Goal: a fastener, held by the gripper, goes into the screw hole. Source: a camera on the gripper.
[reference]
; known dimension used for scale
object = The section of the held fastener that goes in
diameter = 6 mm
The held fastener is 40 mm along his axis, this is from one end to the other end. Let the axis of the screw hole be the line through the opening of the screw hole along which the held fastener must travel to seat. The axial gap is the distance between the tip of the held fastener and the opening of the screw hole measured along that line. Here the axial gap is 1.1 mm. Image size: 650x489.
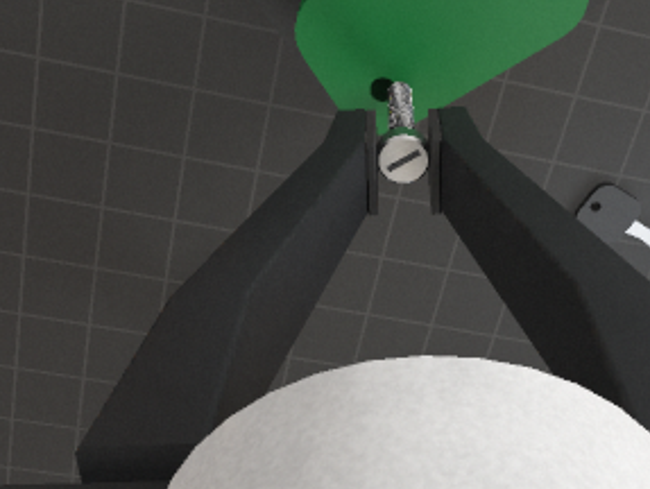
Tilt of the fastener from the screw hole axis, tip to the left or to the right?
right

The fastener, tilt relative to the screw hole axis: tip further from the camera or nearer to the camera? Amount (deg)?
2 degrees nearer
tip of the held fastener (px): (399, 91)
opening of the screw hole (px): (382, 89)
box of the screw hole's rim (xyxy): [369, 77, 395, 101]
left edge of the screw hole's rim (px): (369, 91)
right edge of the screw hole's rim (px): (395, 88)
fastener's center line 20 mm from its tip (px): (401, 123)
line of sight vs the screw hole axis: 19 degrees
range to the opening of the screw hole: 21.0 cm
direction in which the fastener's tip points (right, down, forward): [-0.02, -0.43, 0.90]
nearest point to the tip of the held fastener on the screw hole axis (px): (382, 91)
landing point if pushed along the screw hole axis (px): (399, 90)
